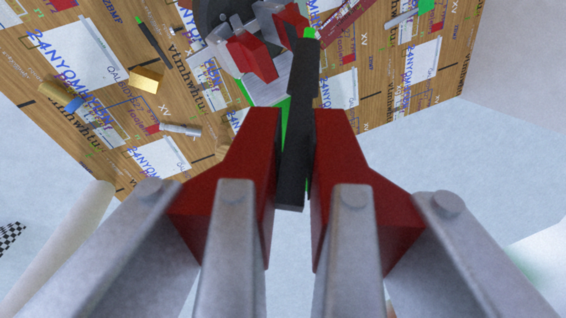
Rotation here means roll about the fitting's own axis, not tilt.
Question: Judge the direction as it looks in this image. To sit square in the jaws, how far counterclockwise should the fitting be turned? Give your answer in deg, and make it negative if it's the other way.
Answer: 4
